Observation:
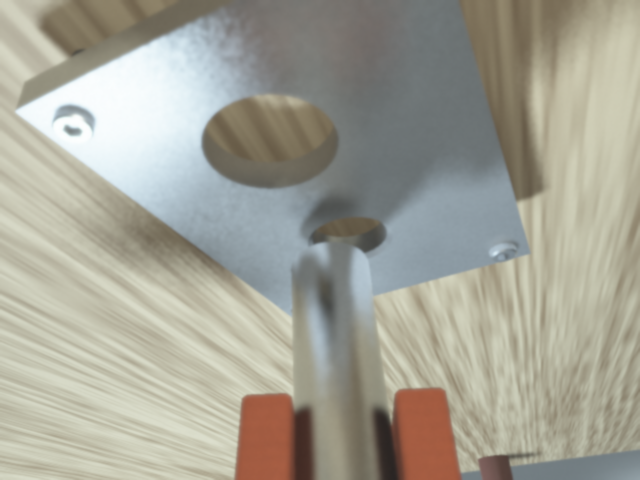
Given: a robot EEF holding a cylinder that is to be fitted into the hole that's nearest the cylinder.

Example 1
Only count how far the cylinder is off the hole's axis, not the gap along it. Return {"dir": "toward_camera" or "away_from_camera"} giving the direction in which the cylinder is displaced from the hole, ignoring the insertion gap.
{"dir": "toward_camera"}
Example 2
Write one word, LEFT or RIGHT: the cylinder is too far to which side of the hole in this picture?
LEFT
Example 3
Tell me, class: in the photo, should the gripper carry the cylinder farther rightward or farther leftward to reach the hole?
It should carry it farther rightward.
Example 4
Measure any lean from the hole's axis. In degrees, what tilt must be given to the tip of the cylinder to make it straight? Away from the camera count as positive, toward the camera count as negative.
-10°
